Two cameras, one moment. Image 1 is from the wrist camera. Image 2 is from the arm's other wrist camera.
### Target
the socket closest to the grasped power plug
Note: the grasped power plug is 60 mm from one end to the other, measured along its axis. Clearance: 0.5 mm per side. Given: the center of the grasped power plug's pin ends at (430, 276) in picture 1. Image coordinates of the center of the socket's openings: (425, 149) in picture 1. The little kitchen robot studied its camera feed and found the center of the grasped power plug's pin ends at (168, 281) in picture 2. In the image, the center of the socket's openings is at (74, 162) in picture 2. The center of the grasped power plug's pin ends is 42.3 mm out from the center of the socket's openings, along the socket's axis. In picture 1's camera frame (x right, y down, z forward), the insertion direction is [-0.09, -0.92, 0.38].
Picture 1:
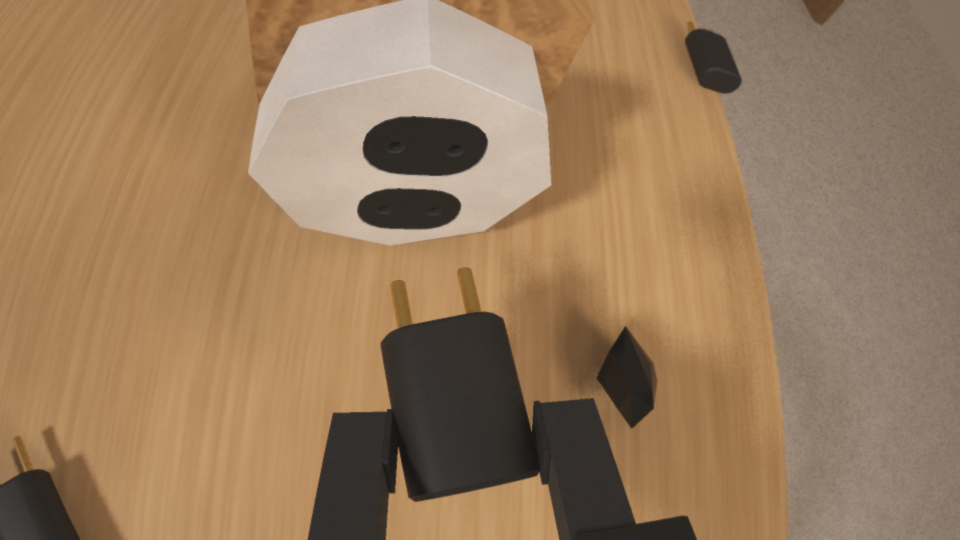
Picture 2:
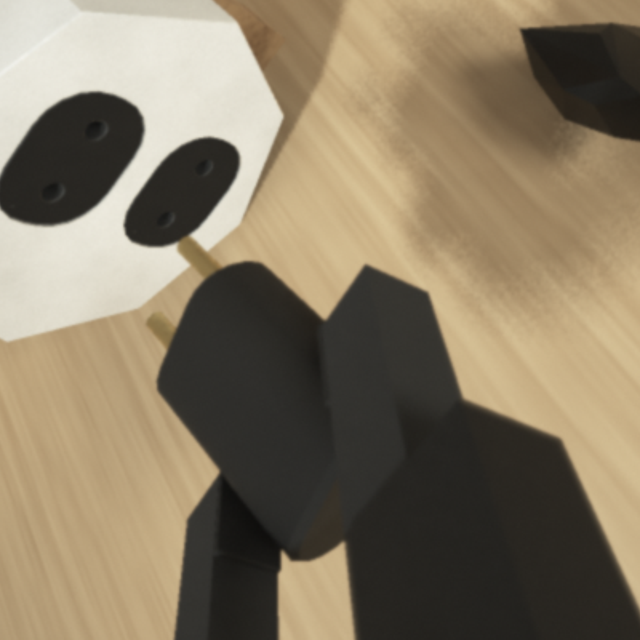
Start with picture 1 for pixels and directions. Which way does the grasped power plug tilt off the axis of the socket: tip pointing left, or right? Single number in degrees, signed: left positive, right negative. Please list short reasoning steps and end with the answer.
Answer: Tip at (430, 276)
50 mm back along its center line: (468, 453)
If it were straight, that would be at (443, 457)
The difference has a component of 24.5 px right
At about 3.95 px/mm, that's 24.5 / 3.95 = 6.2 mm
Its tail end leans asin(6.2 / 50) = 7° that way, so its tip points left
=> 7
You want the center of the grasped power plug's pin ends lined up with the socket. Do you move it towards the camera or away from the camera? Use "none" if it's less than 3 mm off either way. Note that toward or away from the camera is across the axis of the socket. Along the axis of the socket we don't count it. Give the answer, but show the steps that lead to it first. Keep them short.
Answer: Picture 1: tip at (430, 276), socket at (425, 149)
Picture 2: tip at (168, 281), socket at (74, 162)
Let g be the gap along the axis, d the offset away from picture 1's camera, and s the offset to the right in picture 1
s ≈ -0.4 mm
In picture 1 it looks 35.3 mm out along the axis: 0.81 g + 0.59 d = 35.3
In picture 2 it looks 0.8 mm across the axis (right is positive): 0.63 d + 0.78 s = 0.8
Solving: g = 42.3 mm, d = 1.8 mm
=> none
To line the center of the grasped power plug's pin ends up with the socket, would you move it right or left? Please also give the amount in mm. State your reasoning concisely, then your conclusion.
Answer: Tip at (430, 276), socket at (425, 149)
Gap along the axis ≈ 42.3 mm
Pushed straight in, it lands at (424, 152)
Its miss has a component of 1.3 px left
Scale that way ≈ 3.17 px/mm
Offset = 1.3 / 3.17 = 0.4 mm
=> 0.4 mm right
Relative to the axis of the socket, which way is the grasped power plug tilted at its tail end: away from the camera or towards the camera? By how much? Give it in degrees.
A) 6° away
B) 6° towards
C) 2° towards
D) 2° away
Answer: C
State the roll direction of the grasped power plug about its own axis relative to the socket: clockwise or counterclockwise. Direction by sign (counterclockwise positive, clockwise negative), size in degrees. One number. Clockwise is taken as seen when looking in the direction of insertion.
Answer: 13
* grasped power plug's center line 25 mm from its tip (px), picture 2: (237, 356)
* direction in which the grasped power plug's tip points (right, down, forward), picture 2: [-0.64, -0.50, 0.58]
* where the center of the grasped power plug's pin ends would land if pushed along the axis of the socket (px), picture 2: (80, 164)
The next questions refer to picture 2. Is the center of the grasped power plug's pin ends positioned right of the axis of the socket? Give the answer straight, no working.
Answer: yes
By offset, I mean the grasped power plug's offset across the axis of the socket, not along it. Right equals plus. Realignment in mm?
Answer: -0.8 mm
